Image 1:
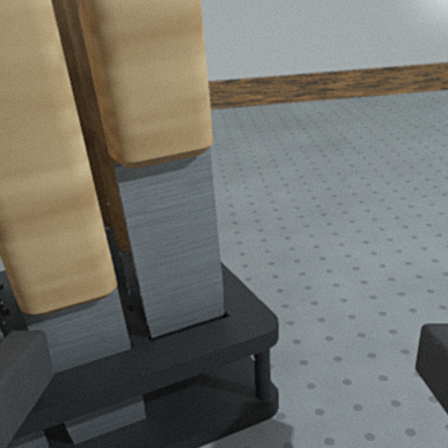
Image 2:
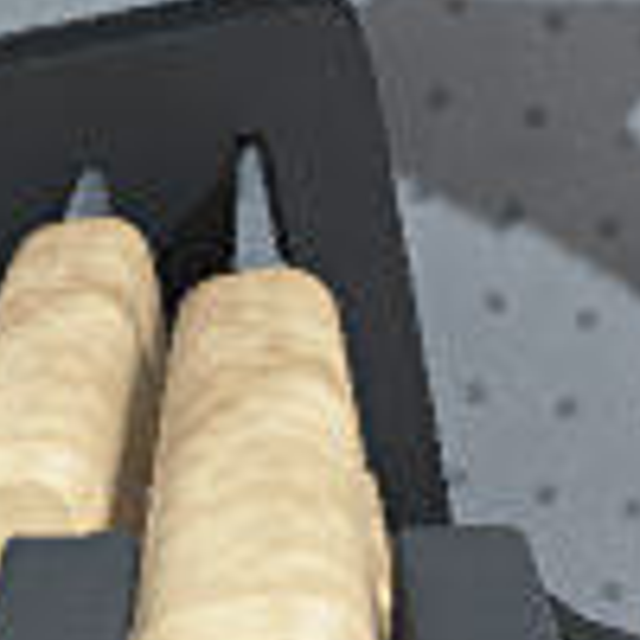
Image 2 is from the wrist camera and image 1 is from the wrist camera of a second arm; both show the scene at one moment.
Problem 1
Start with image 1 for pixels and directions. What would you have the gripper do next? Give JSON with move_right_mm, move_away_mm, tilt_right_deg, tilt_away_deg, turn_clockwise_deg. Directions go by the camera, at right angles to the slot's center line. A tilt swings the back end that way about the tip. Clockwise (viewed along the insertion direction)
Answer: {"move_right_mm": 0.1, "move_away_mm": 0.0, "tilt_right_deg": 0, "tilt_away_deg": 0, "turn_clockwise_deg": 0}
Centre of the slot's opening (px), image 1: [188, 325]
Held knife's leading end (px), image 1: [188, 325]
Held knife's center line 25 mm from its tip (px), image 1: [176, 245]
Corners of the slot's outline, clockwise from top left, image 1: [147, 335], [224, 311], [228, 315], [150, 340]
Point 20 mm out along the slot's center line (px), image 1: [180, 263]
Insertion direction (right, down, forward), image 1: [0.05, 0.79, 0.61]
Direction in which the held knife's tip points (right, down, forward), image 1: [0.06, 0.79, 0.61]
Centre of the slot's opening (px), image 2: [270, 242]
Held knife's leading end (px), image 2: [270, 244]
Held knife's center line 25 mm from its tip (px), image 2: [270, 313]
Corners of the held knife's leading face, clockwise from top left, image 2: [246, 148], [254, 147], [292, 337], [284, 339]
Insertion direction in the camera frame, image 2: [-0.01, -0.43, 0.90]
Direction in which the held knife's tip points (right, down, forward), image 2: [0.00, -0.44, 0.90]
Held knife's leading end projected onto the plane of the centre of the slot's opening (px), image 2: [270, 244]
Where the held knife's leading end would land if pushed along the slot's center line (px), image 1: [188, 325]
